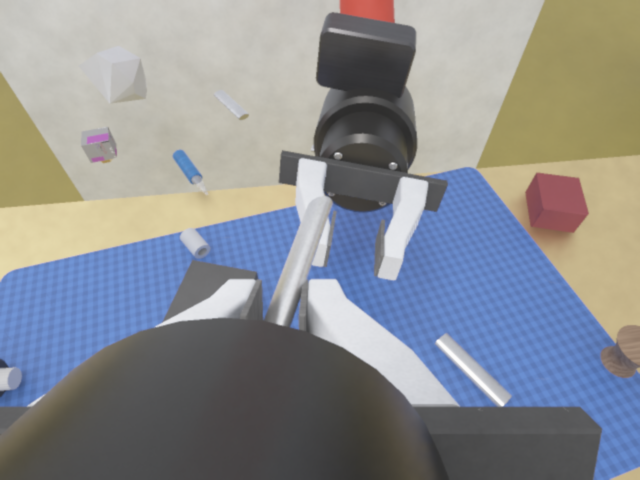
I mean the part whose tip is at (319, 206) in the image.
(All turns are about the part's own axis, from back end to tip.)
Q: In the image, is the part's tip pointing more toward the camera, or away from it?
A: away
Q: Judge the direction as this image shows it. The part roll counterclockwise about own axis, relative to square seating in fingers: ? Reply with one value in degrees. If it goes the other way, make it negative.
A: -29
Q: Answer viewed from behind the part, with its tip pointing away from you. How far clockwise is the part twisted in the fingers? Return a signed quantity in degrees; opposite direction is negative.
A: 29
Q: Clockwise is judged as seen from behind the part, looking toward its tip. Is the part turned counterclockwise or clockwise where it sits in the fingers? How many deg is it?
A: 29° clockwise
